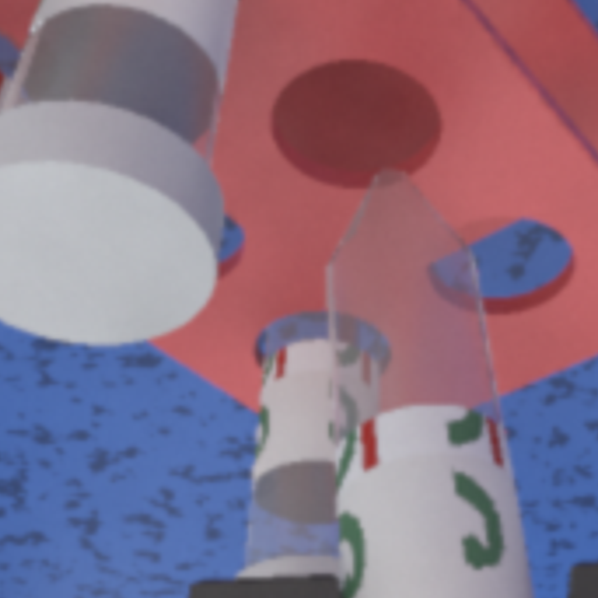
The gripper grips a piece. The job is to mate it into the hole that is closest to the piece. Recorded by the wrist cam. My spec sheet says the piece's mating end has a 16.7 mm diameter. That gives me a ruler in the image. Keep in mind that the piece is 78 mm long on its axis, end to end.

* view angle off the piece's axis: 44 deg
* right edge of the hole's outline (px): (441, 129)
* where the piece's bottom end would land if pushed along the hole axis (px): (390, 167)
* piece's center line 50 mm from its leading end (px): (434, 562)
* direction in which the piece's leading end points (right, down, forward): [-0.12, -0.73, 0.67]
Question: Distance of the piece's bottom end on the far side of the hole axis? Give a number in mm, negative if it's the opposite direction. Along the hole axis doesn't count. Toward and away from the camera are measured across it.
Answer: 6
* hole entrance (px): (356, 127)
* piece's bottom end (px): (390, 181)
